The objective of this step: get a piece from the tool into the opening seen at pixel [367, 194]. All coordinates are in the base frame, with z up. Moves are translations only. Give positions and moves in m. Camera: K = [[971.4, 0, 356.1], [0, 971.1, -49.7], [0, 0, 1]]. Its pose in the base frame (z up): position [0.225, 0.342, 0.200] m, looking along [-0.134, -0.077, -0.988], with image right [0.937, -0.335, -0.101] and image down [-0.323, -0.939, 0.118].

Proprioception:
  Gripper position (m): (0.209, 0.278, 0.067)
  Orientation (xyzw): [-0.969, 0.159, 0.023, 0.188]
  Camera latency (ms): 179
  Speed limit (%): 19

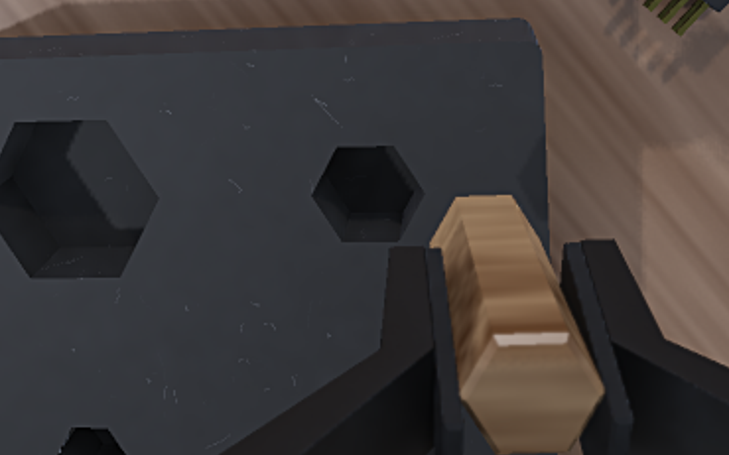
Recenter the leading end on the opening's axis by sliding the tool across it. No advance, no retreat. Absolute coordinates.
(0.191, 0.286, 0.067)
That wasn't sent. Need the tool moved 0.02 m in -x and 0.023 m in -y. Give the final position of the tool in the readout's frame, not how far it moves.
(0.189, 0.255, 0.067)
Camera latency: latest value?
179 ms
